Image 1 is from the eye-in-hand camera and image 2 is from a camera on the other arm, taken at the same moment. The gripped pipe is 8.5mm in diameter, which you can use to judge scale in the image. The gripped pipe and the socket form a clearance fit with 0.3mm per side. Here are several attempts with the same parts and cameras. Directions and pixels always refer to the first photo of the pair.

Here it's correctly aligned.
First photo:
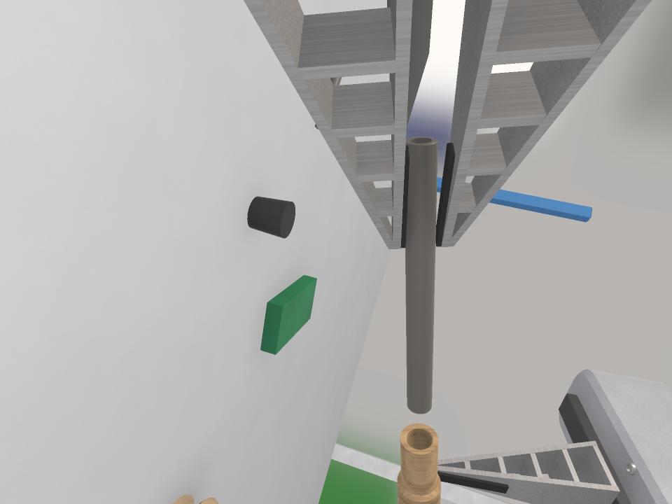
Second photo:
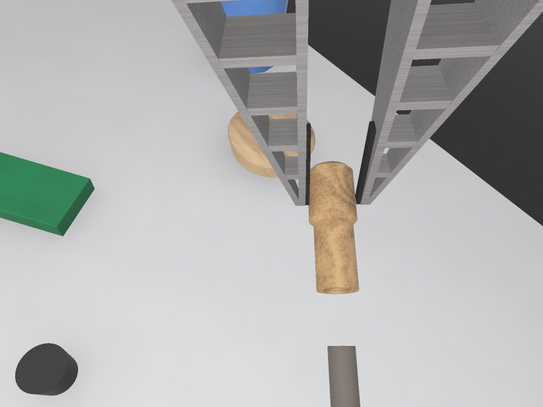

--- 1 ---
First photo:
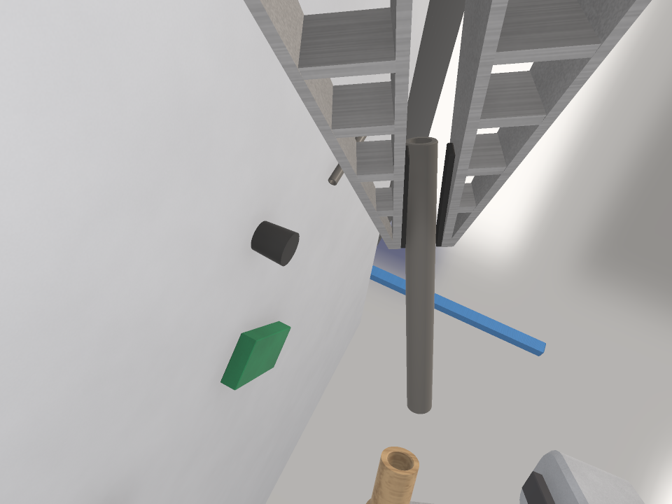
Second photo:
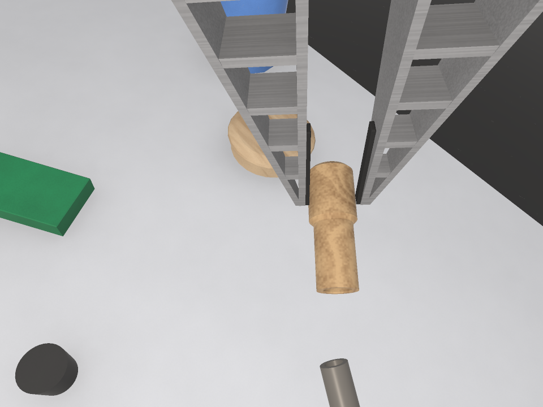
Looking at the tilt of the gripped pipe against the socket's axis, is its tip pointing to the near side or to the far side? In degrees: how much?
Far side, 15°

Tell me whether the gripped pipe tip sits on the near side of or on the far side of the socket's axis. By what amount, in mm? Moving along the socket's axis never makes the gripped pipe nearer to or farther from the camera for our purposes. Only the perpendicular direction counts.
Far side, 3.2 mm

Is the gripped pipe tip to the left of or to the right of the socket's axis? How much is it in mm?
Right, 1.8 mm
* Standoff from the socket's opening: 21.4 mm
